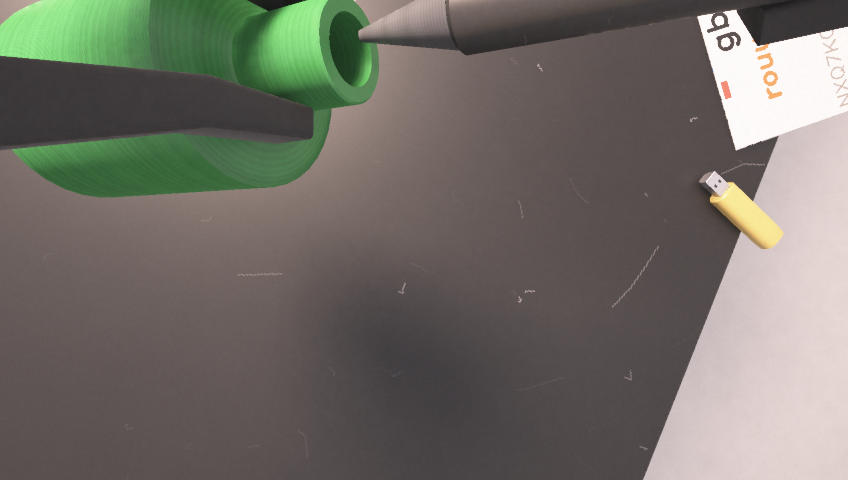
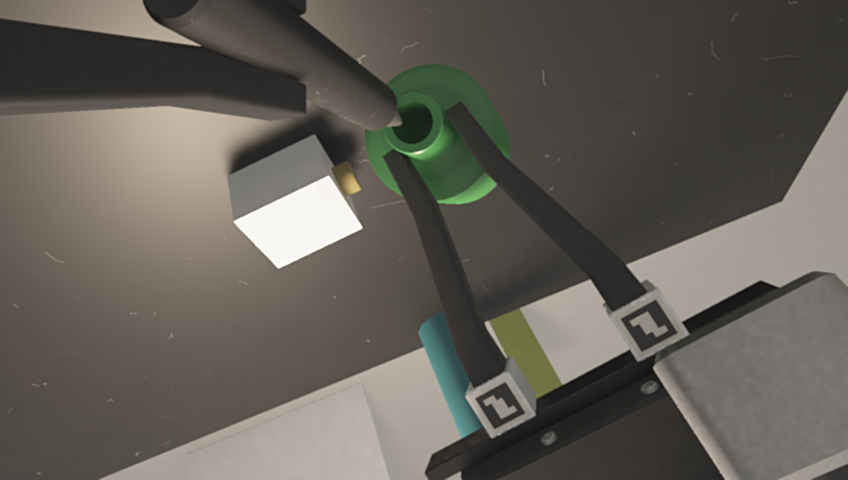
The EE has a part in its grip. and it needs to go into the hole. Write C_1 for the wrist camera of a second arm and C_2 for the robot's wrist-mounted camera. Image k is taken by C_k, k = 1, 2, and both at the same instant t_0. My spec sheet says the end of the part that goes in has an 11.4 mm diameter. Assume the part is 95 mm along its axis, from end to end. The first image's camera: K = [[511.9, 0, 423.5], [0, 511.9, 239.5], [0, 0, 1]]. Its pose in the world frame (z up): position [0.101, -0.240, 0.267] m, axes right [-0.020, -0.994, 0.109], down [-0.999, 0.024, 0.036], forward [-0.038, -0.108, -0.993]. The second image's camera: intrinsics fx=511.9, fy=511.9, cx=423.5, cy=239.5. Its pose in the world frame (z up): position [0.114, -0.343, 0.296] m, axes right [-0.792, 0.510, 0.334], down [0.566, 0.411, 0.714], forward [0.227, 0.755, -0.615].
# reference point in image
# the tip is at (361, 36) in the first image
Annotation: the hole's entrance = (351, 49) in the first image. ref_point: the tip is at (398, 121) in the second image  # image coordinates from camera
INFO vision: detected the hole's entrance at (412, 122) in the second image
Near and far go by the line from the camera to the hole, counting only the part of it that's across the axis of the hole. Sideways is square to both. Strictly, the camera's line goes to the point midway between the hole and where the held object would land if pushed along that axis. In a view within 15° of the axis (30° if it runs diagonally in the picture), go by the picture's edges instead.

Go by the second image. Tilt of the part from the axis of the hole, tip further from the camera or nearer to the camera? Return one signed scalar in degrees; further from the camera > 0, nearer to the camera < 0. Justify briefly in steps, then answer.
Tip at (398, 121)
50 mm back along its center line: (325, 74)
If it were straight, that would be at (334, 83)
The difference has a component of 13.0 px further from the camera
At about 4.18 px/mm, that's 13.0 / 4.18 = 3.1 mm
Its rear end leans asin(3.1 / 50) = 4° that way, so its tip points nearer to the camera
Answer: -4
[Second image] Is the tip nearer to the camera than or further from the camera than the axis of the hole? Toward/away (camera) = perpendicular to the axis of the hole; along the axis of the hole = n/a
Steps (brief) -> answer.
The second image: tip at (398, 121), hole at (412, 122)
The first image: tip at (361, 36), hole at (351, 49)
Let g be the gap along the axis, d the offset away from the second image's camera, and s the offset downward in the second image
s ≈ 2.0 mm
In the second image it looks 3.6 mm out along the axis: 0.31 g + 0.95 d - 0.02 s = 3.6
In the first image it looks 2.4 mm out along the axis: 0.84 g + 0.55 d - 0.01 s = 2.4
Solving: g = 0.5 mm, d = 3.7 mm
Answer: further
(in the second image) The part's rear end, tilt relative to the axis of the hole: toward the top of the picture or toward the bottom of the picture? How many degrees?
1° up
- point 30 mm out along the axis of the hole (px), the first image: (505, 17)
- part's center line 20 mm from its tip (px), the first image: (460, 16)
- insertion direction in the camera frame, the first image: [-0.89, 0.00, 0.46]
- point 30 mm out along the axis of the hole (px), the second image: (381, 103)
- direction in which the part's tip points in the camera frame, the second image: [0.28, -0.01, 0.96]
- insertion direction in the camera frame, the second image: [0.24, -0.05, 0.97]
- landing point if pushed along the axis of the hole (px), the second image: (399, 122)
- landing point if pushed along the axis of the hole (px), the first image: (359, 36)
